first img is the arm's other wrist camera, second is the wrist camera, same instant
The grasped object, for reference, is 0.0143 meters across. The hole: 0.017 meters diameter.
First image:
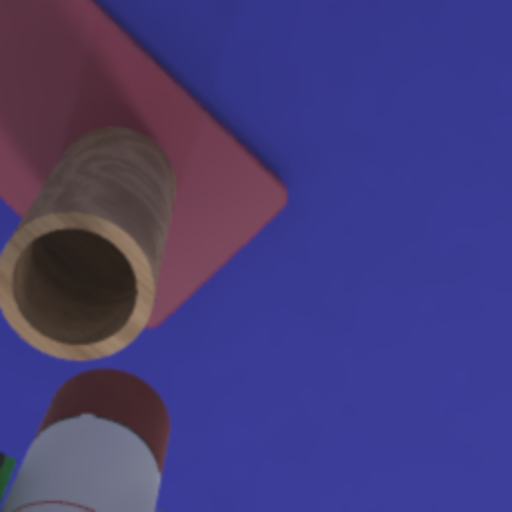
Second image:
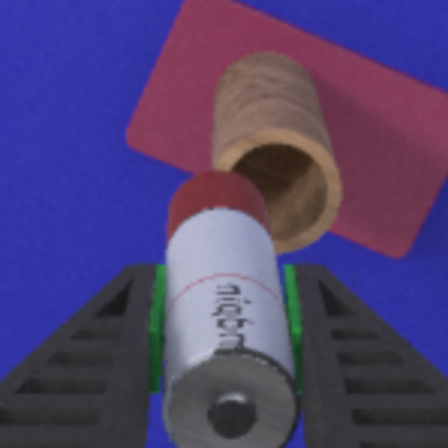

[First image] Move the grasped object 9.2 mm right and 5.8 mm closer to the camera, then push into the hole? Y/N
No. That move goes the wrong way. Move the grasped object 9.2 mm left and 5.8 mm closer to the camera. Then guide it straight in.
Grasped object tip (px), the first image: (109, 422)
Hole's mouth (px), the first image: (74, 287)
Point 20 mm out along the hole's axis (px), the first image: (51, 344)
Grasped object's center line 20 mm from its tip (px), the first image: (83, 500)
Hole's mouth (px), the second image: (276, 192)
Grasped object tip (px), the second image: (217, 216)
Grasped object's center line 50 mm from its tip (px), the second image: (231, 411)
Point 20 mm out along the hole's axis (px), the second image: (281, 240)
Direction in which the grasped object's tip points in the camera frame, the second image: [-0.04, -0.23, 0.97]
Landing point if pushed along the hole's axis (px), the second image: (218, 161)
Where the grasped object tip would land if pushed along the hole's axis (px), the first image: (127, 345)
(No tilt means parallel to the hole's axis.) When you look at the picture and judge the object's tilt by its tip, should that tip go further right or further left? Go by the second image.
The tip should go further right.
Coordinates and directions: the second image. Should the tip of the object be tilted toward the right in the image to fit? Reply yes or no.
yes
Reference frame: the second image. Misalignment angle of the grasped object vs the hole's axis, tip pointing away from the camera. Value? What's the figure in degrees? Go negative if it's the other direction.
-1.6
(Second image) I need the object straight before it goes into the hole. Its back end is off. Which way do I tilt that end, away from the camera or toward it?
Toward the camera.
